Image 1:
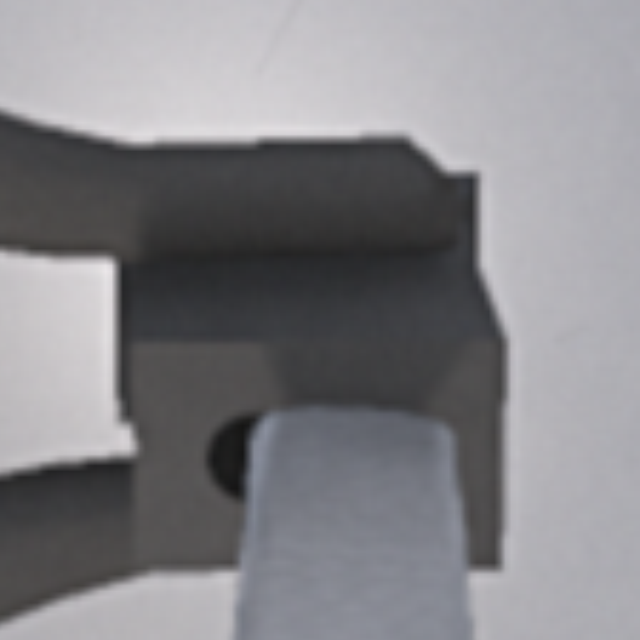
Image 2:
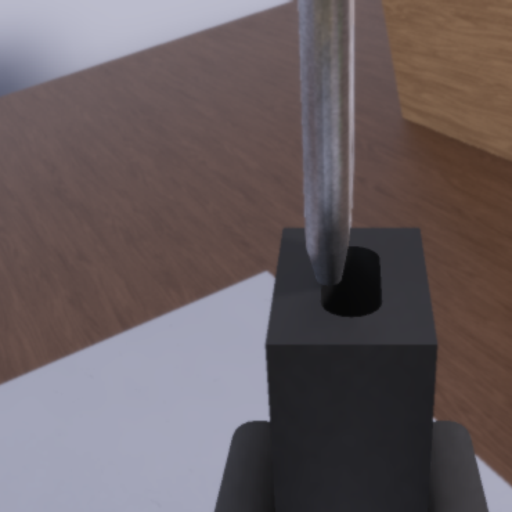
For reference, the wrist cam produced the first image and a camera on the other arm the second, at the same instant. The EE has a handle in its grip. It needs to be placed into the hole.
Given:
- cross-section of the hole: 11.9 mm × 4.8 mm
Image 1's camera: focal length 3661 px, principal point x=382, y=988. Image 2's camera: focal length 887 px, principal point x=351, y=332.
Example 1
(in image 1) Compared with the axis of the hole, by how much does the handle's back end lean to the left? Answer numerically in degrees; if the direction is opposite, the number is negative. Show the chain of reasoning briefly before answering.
Leading end at x=354, y=427
30 mm back along its center line: x=354, y=597
If it were straight, that would be at x=386, y=595
The difference has a component of 32.5 px to the left
At about 22.45 px/mm, that's 32.5 / 22.45 = 1.4 mm
Its back end leans asin(1.4 / 30) = 3° that way, so its leading end points to the right
Answer: 3
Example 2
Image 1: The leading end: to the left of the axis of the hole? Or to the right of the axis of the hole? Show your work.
Leading end at x=354, y=427, hole at x=320, y=458
Gap along the axis ≈ 0.3 mm
Pushed straight in, it lands at x=354, y=426
Its miss has a component of 34.7 px to the right
Scale that way ≈ 19.15 px/mm
Offset = 34.7 / 19.15 = 1.8 mm
Answer: right
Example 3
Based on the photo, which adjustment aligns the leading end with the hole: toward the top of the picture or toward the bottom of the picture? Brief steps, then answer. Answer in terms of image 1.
Leading end at x=354, y=427, hole at x=320, y=458
Gap along the axis ≈ 0.3 mm
Pushed straight in, it lands at x=354, y=426
Its miss has a component of 31.5 px toward the top of the picture
Scale that way ≈ 18.76 px/mm
Offset = 31.5 / 18.76 = 1.7 mm
Answer: down
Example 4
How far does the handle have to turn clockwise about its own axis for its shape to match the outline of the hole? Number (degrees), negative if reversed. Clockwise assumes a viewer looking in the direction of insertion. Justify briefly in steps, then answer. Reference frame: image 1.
Across its leading end, its midline runs from x=294, y=424 to x=414, y=430
Matched to the hole, that would run from x=294, y=427 to x=415, y=427
So it's rolled about 3° clockwise
Answer: -3
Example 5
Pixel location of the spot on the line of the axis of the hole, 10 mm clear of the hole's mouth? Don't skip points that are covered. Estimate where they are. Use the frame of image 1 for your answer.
x=327, y=509
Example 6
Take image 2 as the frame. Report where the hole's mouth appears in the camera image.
x=351, y=279
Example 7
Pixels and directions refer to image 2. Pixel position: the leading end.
x=330, y=265
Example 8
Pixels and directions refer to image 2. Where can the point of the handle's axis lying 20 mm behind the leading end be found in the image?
x=327, y=16
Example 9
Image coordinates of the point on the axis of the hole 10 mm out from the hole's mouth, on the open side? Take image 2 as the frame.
x=351, y=161
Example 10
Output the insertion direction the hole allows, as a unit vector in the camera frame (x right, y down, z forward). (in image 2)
[0.00, 0.85, 0.53]
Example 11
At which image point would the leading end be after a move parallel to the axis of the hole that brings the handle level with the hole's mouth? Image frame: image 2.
x=330, y=268
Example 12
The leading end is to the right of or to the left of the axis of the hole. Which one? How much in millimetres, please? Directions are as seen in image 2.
left, 1.7 mm
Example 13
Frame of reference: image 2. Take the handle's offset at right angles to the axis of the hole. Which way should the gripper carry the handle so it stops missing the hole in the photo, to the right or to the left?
It should carry it to the right.
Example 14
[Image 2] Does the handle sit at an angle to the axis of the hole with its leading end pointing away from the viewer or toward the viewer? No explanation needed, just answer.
away
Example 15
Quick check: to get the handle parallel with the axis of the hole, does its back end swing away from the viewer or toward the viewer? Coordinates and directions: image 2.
away
